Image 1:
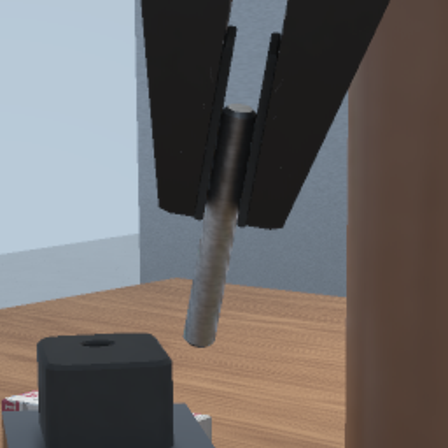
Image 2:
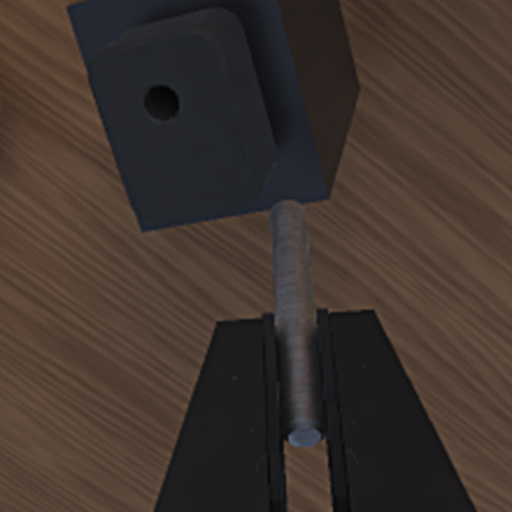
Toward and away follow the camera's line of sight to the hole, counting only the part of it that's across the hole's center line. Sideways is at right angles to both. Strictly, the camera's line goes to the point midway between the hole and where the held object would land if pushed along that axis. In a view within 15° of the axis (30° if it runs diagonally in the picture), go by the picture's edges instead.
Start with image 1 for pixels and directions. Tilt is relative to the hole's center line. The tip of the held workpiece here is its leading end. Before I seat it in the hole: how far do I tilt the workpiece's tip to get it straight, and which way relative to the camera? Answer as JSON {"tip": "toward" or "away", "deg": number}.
{"tip": "toward", "deg": 17}

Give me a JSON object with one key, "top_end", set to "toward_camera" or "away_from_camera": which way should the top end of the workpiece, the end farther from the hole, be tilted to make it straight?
{"top_end": "away_from_camera"}

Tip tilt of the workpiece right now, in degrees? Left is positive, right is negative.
+9°

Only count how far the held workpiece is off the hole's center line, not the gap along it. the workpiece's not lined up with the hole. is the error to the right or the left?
to the right

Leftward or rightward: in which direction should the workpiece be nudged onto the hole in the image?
Leftward

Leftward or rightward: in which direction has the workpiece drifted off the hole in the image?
Rightward

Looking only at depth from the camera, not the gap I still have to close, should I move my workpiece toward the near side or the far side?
Toward the far side.

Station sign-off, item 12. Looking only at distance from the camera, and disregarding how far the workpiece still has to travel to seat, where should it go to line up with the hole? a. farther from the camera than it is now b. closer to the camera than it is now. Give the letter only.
a

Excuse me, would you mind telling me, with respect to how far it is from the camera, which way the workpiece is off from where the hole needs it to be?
Too near the camera
